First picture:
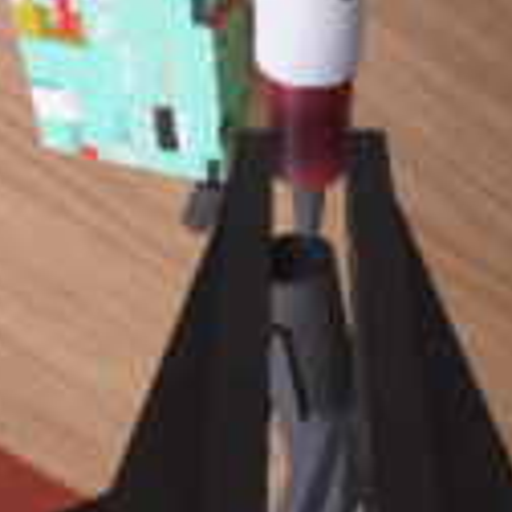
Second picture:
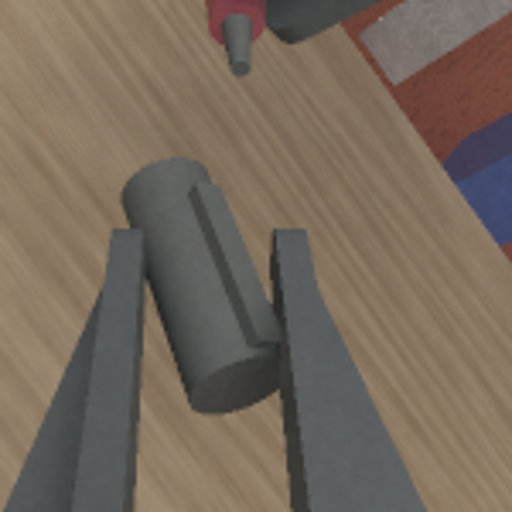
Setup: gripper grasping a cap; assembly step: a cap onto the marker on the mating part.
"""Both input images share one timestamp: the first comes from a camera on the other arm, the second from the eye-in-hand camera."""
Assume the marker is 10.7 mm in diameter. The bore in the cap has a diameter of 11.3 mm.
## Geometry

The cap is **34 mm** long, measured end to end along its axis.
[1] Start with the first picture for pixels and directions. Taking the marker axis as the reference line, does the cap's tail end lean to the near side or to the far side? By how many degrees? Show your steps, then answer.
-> Leading end at [288, 256]
20 mm back along its center line: [311, 364]
If it were straight, that would be at [288, 347]
The difference has a component of 20.6 px to the near side
At about 5.09 px/mm, that's 20.6 / 5.09 = 4.0 mm
Its tail end leans asin(4.0 / 20) = 12° that way, so its leading end points to the far side
Final answer: Near side, 12°

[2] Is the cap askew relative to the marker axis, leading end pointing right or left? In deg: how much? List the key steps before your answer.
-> Leading end at [288, 256]
20 mm back along its center line: [311, 364]
If it were straight, that would be at [288, 347]
The difference has a component of 23.0 px right
At about 6.38 px/mm, that's 23.0 / 6.38 = 3.6 mm
Its tail end leans asin(3.6 / 20) = 10° that way, so its leading end points left
Final answer: Left, 10°

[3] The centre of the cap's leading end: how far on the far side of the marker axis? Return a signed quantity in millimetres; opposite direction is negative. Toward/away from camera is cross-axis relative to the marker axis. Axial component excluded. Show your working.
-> The first picture: leading end at [288, 256], marker at [308, 226]
The second picture: leading end at [164, 187], marker at [240, 69]
Let g be the gap along the axis, d the offset away from the first picture's camera, and s the offset to the right in the first picture
s ≈ -2.7 mm
In the first picture it looks 4.4 mm out along the axis: 0.72 g - 0.69 d - 0.01 s = 4.4
In the second picture it looks 16.6 mm out along the axis: 0.68 g + 0.38 d + 0.62 s = 16.6
Solving: g = 19.2 mm, d = 13.7 mm
Final answer: 13.7
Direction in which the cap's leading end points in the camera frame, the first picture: [-0.18, -0.90, -0.39]
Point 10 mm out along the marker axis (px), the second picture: [244, 113]
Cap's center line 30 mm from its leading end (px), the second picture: [228, 357]
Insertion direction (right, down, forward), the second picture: [-0.03, -0.75, 0.67]
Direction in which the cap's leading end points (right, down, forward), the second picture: [-0.30, -0.72, 0.62]
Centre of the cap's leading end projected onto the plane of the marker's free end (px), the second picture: [163, 98]
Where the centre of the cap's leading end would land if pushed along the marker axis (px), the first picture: [288, 157]

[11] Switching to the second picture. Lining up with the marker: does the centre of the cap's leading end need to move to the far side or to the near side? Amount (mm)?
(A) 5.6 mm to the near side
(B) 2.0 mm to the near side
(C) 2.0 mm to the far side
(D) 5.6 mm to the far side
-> A

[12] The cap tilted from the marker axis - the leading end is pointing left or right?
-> Left
